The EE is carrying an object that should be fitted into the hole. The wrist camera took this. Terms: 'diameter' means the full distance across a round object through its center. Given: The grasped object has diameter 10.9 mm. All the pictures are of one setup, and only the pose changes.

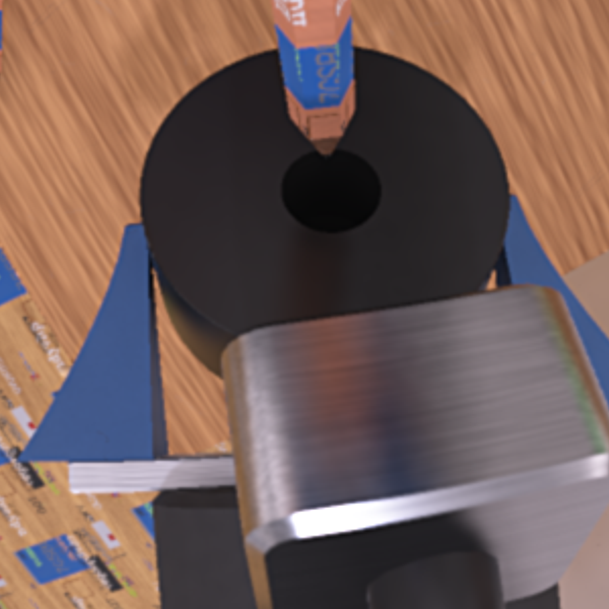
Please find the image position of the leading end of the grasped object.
x=326, y=155
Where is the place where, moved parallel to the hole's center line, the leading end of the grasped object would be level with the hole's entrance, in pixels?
x=326, y=163

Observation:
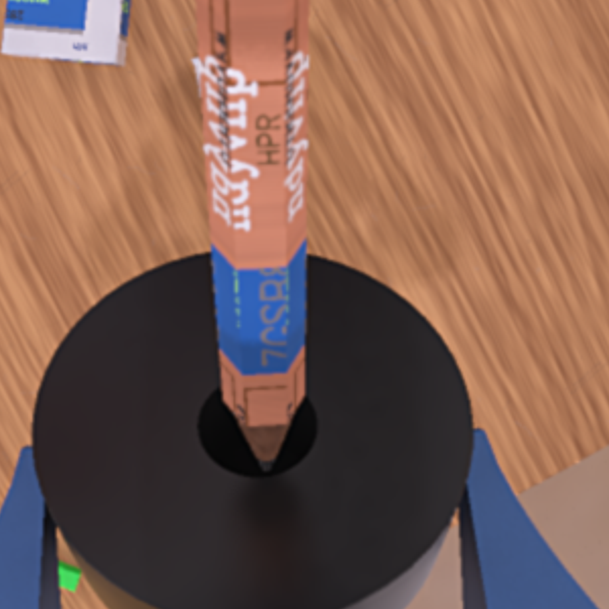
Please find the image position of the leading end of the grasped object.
x=266, y=468
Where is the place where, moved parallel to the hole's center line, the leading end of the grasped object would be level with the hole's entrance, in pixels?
x=266, y=468

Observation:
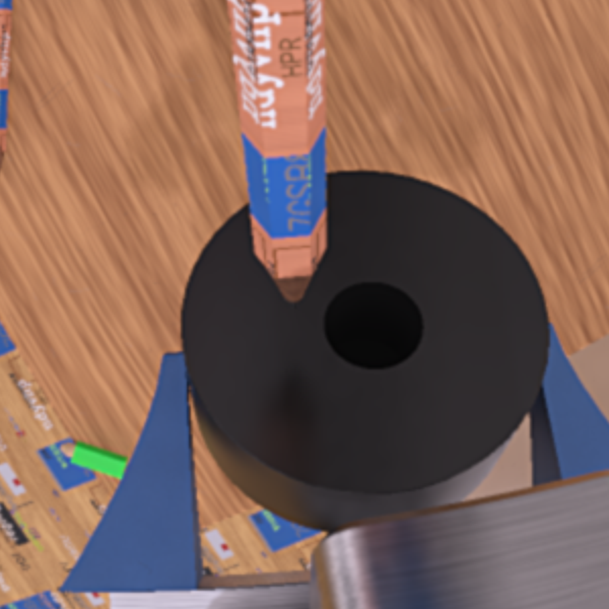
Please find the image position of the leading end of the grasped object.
x=294, y=305
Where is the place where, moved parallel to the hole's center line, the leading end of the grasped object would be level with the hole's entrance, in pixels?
x=292, y=341

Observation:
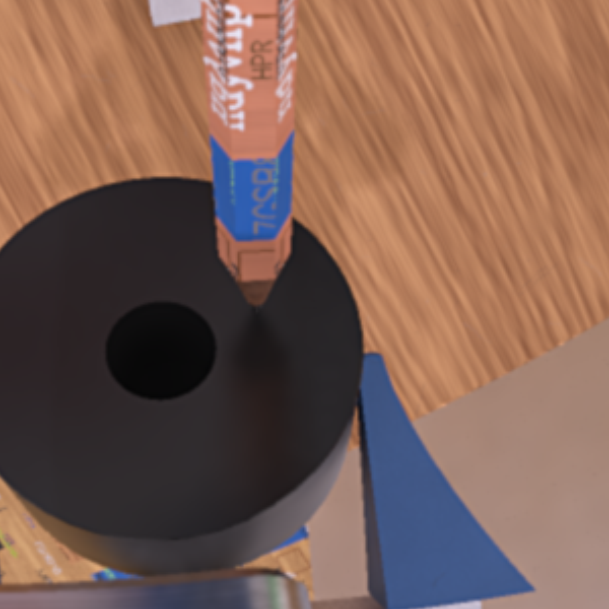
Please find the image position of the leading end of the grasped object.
x=256, y=309
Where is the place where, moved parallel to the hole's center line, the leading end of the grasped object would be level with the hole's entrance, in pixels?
x=256, y=310

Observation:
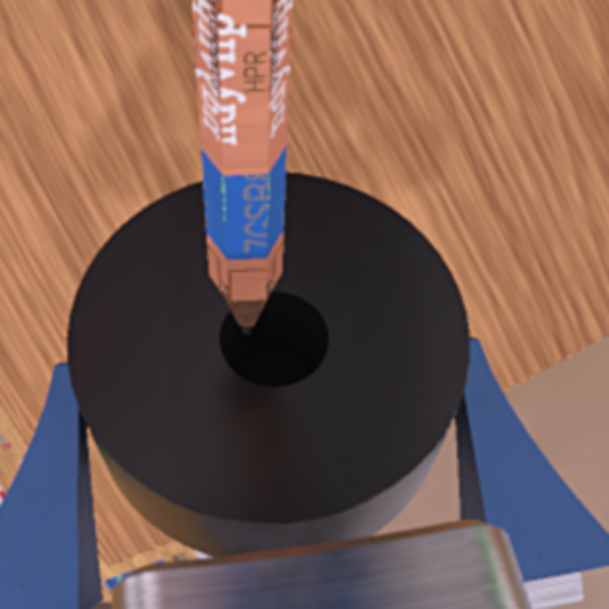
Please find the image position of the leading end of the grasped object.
x=247, y=331
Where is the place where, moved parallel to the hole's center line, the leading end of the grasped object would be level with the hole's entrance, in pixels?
x=247, y=339

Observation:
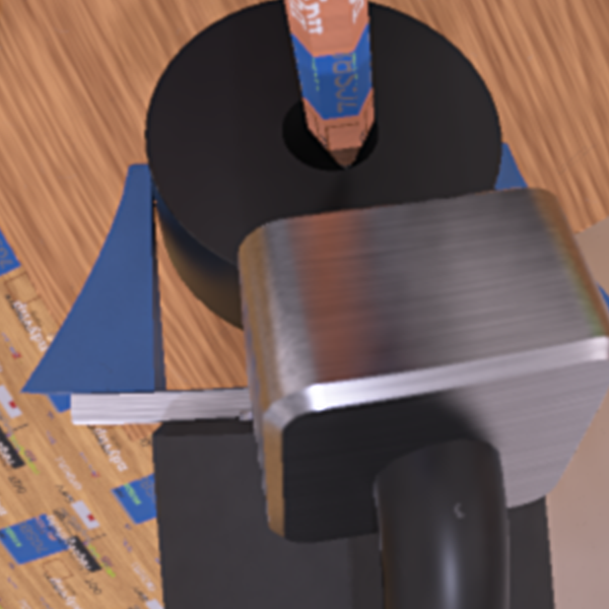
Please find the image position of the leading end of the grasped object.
x=346, y=167
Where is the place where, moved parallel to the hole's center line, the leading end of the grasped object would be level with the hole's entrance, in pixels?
x=346, y=170

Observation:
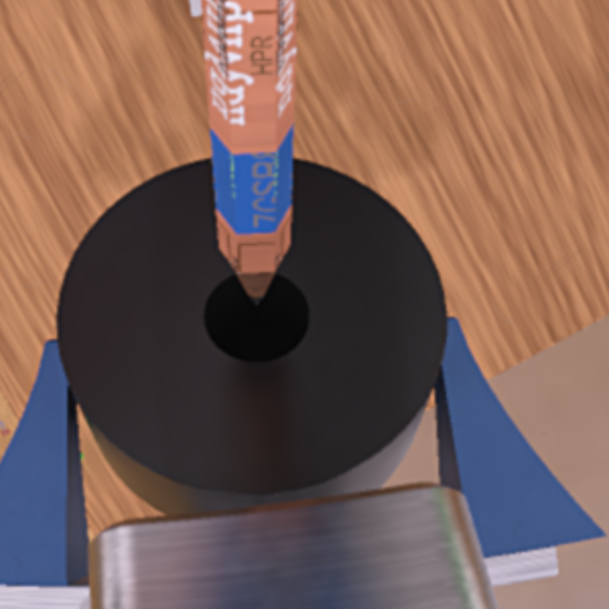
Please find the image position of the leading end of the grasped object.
x=256, y=301
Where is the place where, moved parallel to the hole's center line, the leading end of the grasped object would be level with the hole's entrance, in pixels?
x=256, y=315

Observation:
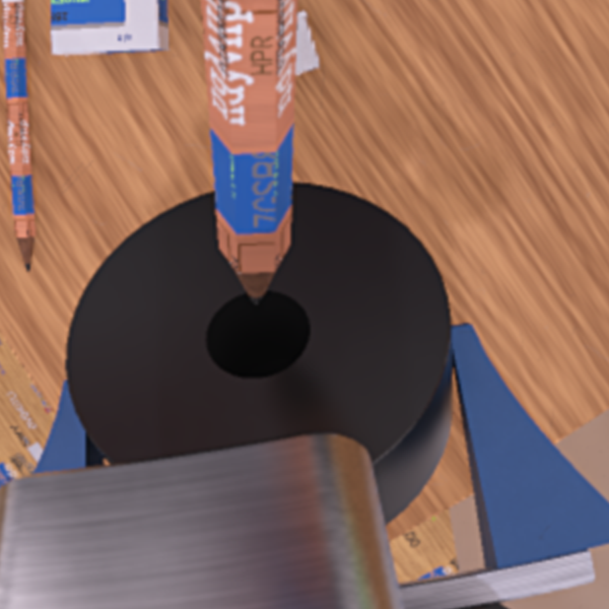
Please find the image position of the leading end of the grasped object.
x=256, y=301
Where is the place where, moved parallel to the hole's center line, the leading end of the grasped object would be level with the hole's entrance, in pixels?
x=263, y=323
